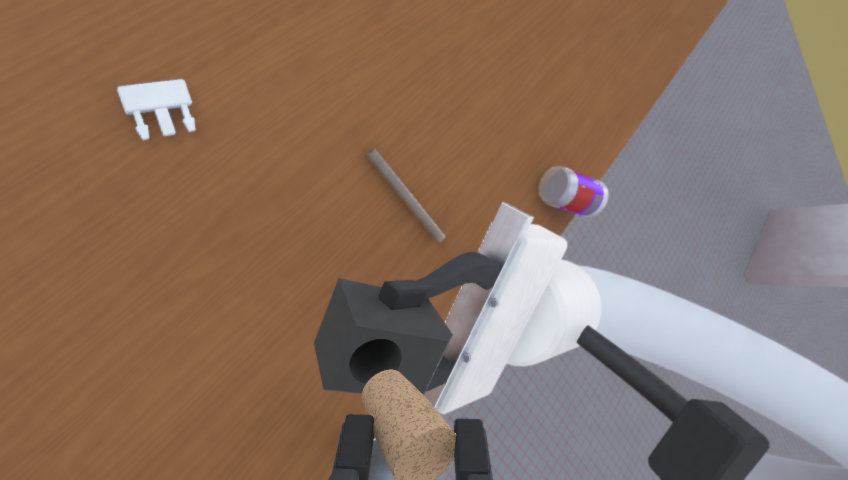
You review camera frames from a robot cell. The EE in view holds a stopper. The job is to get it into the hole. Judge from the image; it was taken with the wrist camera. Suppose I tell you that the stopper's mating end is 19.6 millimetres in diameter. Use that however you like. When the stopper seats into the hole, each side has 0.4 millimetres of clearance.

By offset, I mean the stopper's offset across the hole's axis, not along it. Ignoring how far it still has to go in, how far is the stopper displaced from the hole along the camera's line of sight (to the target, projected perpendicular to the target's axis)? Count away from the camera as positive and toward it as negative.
-4 mm
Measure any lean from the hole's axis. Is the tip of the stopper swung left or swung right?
It's swung left.
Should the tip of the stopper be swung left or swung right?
It should be swung right.
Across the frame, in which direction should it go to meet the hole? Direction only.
right
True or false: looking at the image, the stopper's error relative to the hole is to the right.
False
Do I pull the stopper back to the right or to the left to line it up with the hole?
right
